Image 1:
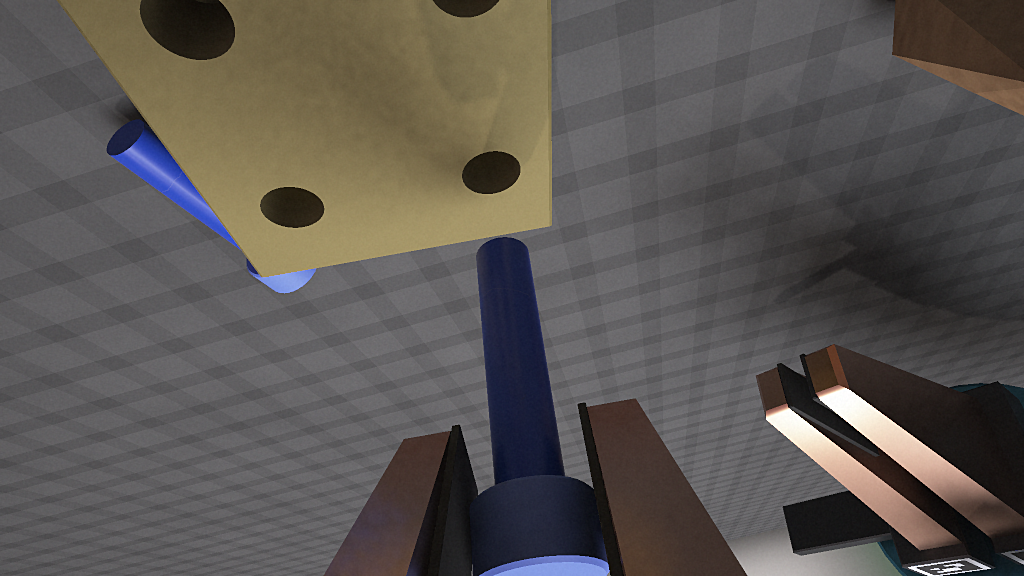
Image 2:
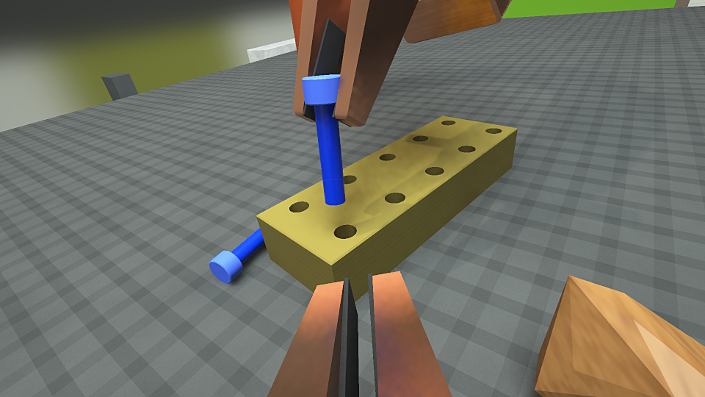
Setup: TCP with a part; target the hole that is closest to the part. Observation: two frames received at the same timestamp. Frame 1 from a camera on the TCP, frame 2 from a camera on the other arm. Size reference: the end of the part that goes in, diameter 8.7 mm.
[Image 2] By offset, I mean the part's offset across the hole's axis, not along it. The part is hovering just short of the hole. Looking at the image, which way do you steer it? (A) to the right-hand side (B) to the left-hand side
A
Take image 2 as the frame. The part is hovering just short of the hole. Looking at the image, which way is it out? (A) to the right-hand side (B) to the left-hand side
B
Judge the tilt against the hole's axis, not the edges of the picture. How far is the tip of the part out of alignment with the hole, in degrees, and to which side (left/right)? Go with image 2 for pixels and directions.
3 degrees, left
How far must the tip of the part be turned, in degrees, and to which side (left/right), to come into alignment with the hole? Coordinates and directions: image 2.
3 degrees, right
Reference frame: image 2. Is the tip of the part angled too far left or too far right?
Too far left
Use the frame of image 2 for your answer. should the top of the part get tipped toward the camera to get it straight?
yes
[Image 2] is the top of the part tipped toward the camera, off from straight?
no
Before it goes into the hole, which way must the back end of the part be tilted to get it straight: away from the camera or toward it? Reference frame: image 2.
The back end must be tilted 8° toward the camera.
